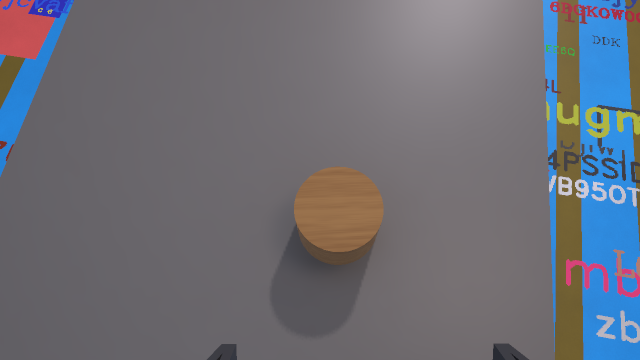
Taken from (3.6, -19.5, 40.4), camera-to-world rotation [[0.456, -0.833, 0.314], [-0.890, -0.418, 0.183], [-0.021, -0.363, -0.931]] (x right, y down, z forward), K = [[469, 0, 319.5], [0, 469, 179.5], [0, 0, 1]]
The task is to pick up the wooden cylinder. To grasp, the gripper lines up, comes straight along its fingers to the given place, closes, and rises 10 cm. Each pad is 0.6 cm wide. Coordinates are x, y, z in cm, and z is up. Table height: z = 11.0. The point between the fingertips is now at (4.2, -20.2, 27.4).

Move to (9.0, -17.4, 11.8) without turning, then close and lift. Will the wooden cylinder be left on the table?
Yes.

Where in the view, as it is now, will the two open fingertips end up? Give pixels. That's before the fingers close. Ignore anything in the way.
(286, 262) and (394, 261)

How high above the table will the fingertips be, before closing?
0.8 cm
